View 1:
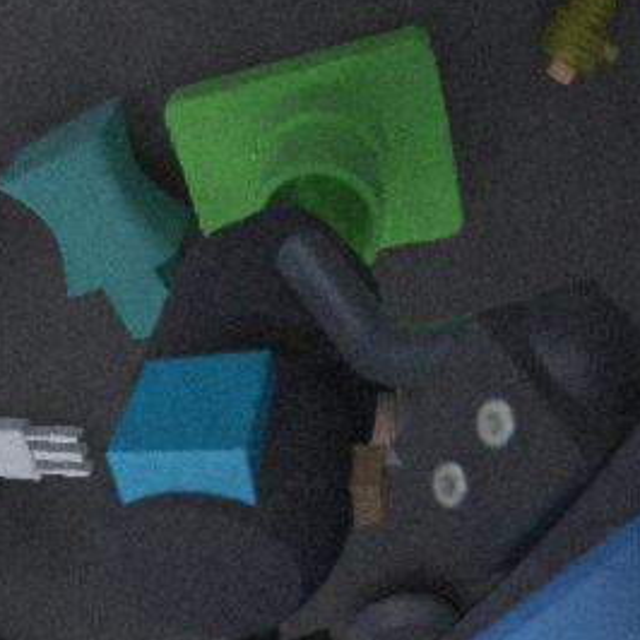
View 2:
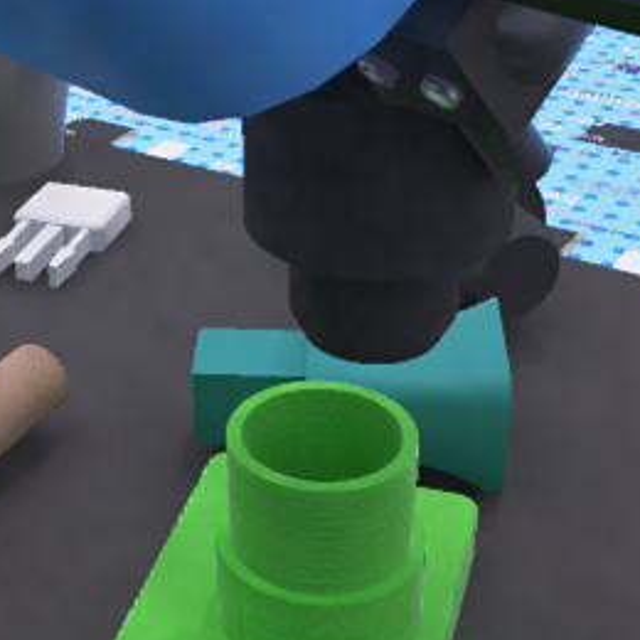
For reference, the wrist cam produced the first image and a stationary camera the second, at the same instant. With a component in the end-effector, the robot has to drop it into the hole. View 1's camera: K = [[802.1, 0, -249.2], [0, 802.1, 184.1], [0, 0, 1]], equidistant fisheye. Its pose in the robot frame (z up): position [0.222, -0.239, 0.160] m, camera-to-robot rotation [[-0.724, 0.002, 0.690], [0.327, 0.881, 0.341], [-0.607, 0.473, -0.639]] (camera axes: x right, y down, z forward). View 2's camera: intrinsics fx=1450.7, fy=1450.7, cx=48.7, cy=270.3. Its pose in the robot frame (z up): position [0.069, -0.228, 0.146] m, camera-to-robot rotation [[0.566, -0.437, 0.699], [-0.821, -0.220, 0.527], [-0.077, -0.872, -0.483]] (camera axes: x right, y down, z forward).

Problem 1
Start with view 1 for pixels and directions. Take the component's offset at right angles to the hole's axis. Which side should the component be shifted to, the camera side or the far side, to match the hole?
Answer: The far side, 5 mm.
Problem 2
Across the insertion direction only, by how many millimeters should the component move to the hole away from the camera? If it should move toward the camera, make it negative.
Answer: +5 mm
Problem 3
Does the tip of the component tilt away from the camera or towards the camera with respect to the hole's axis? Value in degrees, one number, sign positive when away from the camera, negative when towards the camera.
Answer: 0
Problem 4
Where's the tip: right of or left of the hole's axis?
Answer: Left
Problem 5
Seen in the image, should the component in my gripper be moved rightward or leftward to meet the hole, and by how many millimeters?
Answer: Rightward, 5 mm
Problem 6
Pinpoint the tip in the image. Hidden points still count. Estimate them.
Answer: [286, 253]
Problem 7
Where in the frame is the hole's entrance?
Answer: [316, 228]
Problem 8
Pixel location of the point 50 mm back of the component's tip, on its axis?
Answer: [237, 463]
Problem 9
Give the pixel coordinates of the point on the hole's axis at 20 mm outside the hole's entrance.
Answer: [308, 288]
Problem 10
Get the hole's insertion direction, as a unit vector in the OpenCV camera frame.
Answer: [0.61, -0.47, 0.64]
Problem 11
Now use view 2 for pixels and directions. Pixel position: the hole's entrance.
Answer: [321, 433]
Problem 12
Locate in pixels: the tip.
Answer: [371, 328]
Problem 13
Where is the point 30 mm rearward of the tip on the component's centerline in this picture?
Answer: [378, 134]
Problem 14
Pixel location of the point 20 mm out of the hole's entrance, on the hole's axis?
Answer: [323, 317]
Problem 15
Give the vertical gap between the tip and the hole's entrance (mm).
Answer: 17 mm
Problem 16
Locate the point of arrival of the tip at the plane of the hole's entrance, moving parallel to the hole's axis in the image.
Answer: [368, 428]
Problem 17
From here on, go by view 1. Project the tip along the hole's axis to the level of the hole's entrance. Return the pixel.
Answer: [294, 203]
